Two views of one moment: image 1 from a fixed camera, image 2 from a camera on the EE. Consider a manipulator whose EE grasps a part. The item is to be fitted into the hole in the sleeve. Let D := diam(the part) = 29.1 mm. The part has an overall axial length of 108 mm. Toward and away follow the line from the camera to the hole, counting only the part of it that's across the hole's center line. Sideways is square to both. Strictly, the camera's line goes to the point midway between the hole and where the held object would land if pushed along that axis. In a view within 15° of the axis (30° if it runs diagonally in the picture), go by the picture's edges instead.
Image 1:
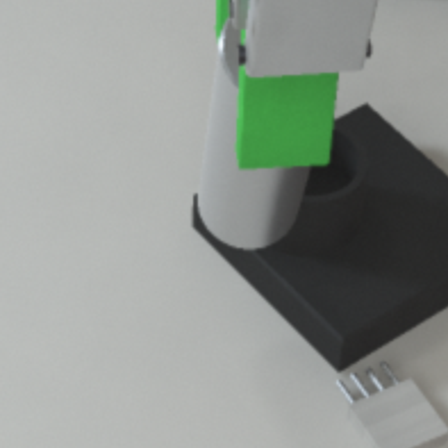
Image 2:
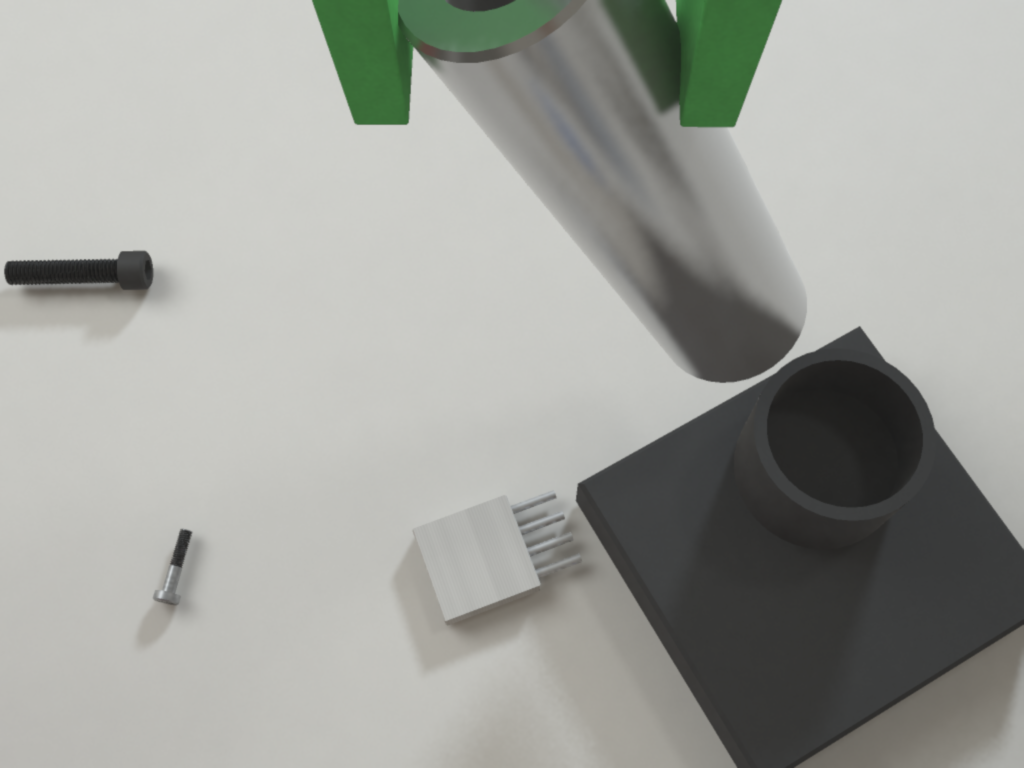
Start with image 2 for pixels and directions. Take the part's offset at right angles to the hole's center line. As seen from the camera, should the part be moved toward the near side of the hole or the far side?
near
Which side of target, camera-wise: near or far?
Far.
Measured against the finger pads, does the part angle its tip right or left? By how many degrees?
Right, 23°
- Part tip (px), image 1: (248, 200)
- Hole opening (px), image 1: (310, 159)
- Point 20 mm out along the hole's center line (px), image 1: (314, 111)
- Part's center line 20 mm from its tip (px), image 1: (253, 176)
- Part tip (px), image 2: (730, 311)
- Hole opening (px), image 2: (844, 432)
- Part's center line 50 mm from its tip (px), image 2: (650, 187)
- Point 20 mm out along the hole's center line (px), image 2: (872, 396)
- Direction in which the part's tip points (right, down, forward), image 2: [0.41, 0.34, 0.85]
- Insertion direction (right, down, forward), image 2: [0.02, 0.35, 0.94]
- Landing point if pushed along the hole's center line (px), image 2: (725, 327)
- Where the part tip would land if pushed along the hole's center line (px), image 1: (247, 218)
